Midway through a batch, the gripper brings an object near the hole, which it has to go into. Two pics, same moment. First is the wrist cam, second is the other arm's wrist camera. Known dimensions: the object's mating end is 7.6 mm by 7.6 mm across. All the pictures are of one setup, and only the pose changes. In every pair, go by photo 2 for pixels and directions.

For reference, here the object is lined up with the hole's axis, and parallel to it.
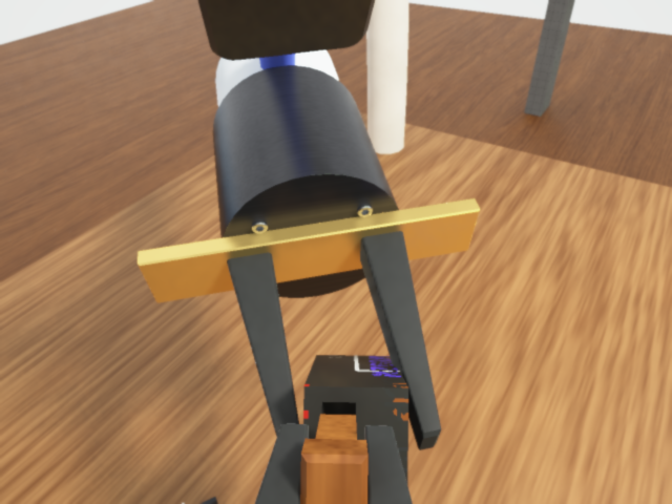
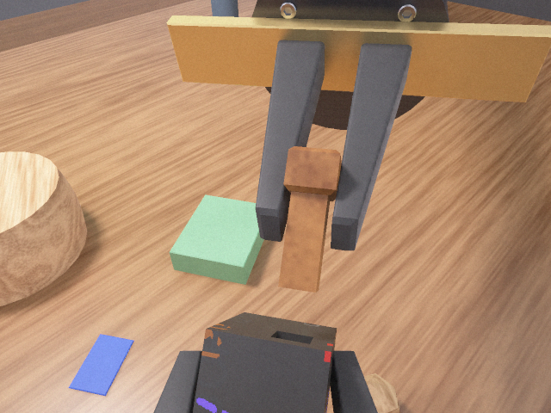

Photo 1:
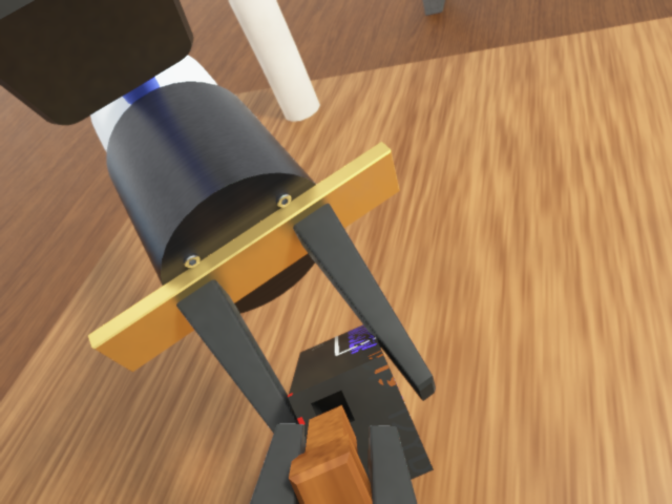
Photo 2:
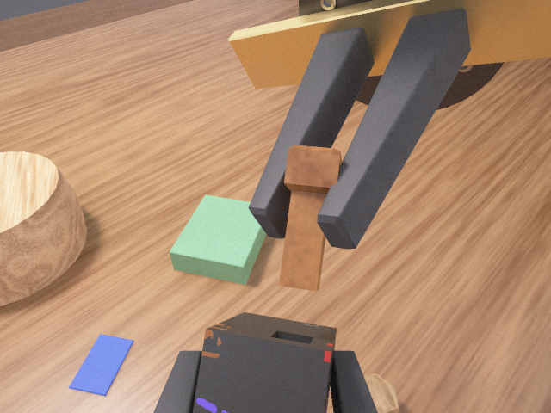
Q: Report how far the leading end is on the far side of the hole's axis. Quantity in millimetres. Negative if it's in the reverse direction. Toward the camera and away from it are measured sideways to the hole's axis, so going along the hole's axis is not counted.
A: 0.0
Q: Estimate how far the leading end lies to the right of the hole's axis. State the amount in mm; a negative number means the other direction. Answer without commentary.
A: 0.1
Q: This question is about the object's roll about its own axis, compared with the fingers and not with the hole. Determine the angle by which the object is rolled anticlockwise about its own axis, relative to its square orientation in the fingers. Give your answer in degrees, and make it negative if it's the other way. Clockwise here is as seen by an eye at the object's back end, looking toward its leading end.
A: 24.4
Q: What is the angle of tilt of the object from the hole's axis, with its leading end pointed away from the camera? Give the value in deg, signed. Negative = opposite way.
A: 0.2
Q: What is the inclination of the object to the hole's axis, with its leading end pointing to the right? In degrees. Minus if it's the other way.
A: 0.1
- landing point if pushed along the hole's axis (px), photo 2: (293, 337)
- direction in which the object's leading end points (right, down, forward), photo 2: [-0.14, 0.98, -0.11]
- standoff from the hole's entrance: 10.1 mm

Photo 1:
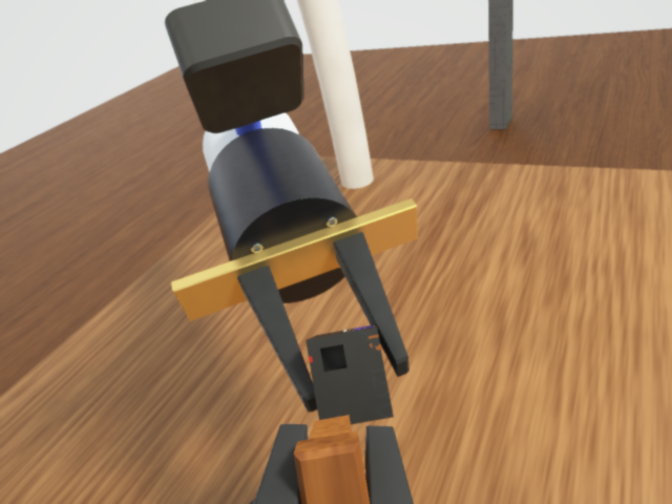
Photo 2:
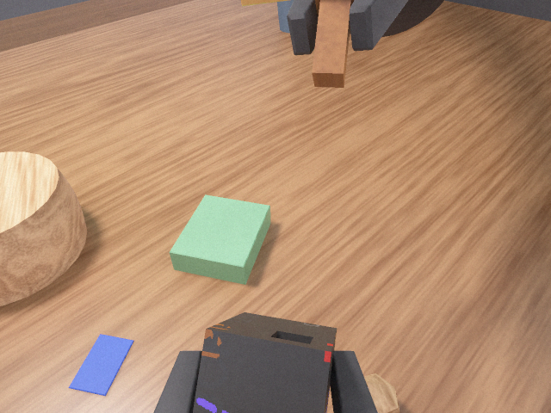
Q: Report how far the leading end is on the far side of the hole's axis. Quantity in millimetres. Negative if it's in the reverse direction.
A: 11.7
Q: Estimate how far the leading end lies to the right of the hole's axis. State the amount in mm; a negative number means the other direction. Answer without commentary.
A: 0.4
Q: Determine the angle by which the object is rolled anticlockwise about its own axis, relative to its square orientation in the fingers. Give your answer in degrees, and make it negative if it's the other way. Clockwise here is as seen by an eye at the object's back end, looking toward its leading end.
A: 10.7
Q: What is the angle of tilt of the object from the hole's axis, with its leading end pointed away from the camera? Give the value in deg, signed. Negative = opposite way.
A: -1.9
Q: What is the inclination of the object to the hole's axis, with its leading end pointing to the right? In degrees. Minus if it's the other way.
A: 1.2
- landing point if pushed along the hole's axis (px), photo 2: (295, 327)
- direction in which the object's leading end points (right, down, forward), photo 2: [-0.12, 0.98, -0.15]
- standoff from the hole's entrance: 60.5 mm

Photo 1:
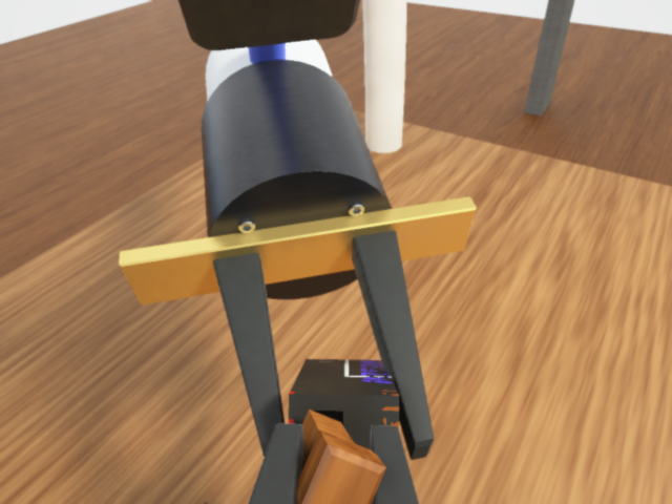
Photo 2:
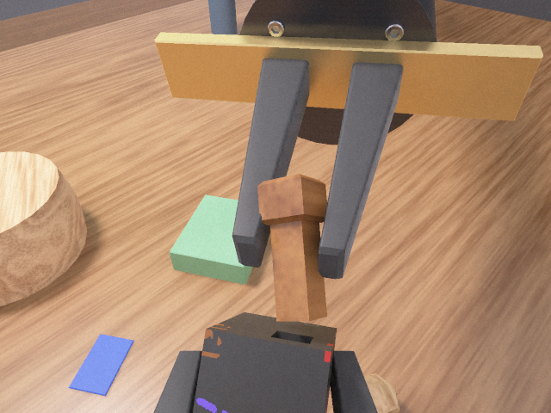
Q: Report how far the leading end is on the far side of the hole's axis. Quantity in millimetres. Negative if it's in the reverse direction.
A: -0.5
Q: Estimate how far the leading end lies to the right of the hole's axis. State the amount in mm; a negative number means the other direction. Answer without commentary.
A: 1.4
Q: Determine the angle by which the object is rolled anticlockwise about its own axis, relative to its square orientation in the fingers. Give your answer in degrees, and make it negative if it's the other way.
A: -23.5
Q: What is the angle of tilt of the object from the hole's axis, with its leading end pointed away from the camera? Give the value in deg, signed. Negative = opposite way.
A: -1.3
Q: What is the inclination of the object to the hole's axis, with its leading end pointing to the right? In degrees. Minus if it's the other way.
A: 12.0
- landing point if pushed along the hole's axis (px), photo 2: (299, 338)
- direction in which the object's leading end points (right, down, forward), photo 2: [0.07, 0.99, -0.15]
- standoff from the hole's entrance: 4.0 mm
